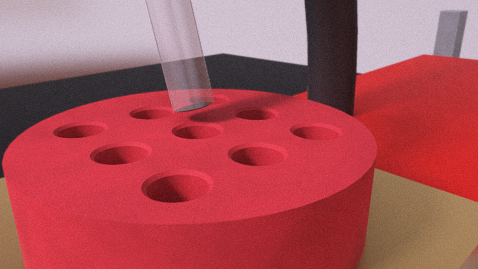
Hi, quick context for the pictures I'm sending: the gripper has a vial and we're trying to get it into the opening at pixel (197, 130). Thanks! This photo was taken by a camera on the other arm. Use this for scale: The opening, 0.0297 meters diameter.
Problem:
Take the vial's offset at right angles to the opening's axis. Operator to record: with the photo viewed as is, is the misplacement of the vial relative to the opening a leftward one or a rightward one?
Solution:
Leftward

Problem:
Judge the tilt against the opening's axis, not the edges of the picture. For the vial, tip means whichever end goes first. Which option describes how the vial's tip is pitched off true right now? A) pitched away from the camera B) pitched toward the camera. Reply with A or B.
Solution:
B

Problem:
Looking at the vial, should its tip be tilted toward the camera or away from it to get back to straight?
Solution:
away

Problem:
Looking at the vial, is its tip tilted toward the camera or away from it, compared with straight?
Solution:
toward

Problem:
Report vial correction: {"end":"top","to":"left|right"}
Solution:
{"end":"top","to":"right"}

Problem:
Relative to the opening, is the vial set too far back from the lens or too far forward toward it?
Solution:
Too far back from the lens, 19.2 mm.

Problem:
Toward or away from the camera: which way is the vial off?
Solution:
Away from the camera

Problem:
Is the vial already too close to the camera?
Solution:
No
